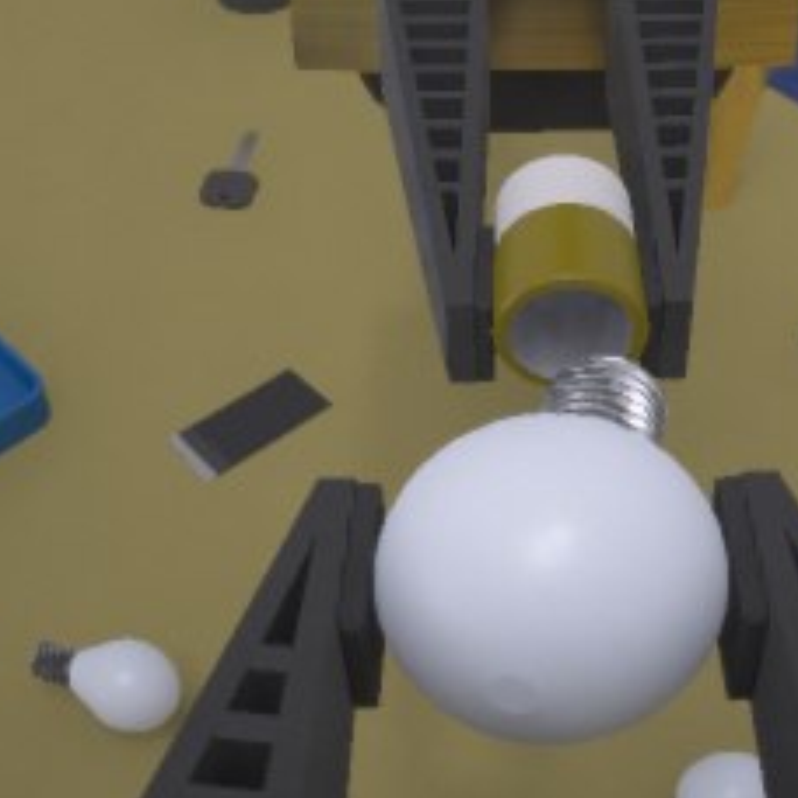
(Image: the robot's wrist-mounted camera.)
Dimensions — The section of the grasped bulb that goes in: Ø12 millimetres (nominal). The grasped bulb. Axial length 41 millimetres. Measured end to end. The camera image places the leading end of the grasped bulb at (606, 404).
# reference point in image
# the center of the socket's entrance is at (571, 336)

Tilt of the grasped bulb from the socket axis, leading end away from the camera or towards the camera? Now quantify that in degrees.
away, 14.0 degrees
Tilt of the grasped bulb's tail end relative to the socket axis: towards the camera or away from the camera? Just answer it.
towards
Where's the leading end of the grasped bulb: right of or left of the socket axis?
right
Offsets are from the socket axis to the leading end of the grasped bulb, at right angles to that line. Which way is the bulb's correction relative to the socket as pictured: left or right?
Left
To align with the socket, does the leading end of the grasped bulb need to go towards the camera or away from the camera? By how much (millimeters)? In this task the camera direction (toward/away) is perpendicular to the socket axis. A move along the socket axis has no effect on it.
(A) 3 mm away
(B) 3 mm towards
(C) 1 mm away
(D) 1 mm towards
D
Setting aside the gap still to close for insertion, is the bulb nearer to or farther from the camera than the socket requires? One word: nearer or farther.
farther
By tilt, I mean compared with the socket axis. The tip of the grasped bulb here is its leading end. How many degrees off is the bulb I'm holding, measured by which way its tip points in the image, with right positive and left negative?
11.7°
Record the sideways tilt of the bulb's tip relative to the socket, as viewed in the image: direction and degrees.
Right, 11.7°
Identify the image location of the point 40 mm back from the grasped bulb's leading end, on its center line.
(515, 688)
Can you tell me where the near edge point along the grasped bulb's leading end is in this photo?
(605, 353)
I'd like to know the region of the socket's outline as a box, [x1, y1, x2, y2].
[508, 288, 633, 380]
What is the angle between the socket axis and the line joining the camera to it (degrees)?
40.9 degrees
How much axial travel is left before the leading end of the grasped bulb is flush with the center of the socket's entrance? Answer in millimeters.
10 mm
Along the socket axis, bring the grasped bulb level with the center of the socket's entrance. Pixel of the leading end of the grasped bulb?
(600, 339)
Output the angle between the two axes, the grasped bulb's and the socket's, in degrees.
18.2 degrees
